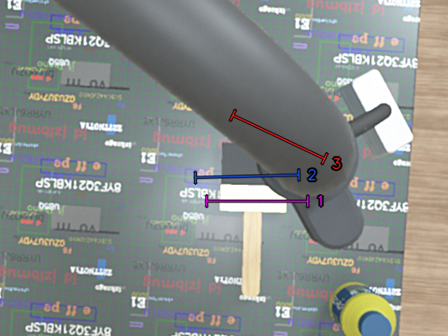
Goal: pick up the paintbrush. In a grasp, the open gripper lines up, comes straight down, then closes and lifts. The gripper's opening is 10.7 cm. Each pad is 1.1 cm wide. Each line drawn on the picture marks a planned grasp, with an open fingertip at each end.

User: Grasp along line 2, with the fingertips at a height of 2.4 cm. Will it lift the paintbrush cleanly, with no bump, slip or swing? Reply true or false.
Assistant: false
